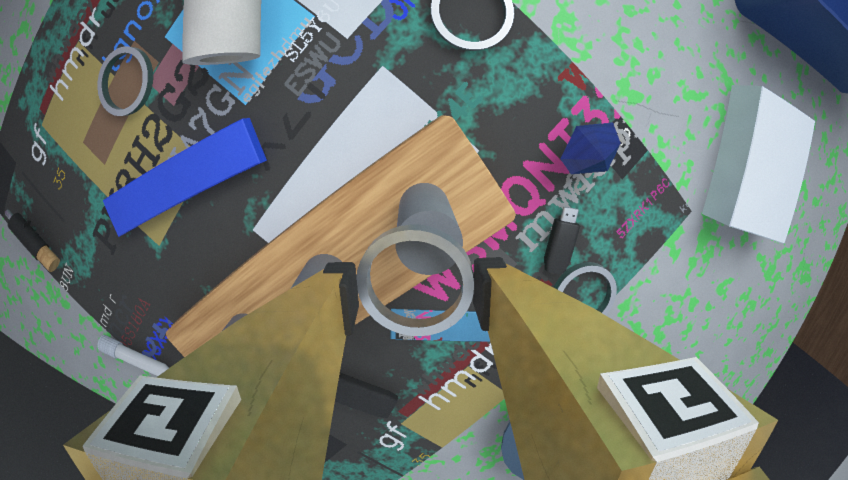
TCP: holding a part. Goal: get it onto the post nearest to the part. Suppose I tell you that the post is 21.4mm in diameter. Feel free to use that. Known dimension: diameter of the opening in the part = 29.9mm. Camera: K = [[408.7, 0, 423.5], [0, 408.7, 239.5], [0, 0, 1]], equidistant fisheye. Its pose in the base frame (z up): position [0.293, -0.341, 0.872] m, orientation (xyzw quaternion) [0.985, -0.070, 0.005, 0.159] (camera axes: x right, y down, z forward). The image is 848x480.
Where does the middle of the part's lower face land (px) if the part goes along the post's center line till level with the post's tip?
[416, 275]

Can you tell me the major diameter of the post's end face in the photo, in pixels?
68

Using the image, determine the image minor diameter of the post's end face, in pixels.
64

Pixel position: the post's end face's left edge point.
[395, 246]

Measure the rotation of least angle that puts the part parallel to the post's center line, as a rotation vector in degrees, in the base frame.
[-1, 7, 0]

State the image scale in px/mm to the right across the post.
3.2

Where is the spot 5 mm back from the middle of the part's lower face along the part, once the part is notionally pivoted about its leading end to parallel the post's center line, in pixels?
[416, 285]

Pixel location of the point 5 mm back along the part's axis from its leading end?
[414, 285]

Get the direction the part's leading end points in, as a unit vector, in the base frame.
[0.12, 0.02, -0.99]

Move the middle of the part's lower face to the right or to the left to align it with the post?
Right

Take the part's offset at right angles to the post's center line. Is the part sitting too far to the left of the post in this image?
Yes

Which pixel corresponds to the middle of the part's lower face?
[416, 278]

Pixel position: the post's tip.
[429, 243]

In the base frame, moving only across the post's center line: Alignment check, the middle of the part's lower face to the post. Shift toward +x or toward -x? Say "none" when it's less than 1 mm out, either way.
+x

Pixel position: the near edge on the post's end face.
[426, 210]

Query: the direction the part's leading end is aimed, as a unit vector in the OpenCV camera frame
[0.09, -0.34, 0.93]

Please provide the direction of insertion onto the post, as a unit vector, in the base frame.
[0.00, 0.00, -1.00]

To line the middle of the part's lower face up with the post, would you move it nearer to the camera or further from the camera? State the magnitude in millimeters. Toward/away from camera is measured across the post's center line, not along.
11 mm nearer

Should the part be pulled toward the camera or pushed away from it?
pulled

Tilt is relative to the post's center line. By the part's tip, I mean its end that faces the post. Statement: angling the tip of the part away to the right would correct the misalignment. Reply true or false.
false

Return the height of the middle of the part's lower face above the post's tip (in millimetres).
2

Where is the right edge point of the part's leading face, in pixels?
[473, 276]

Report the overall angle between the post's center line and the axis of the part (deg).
7
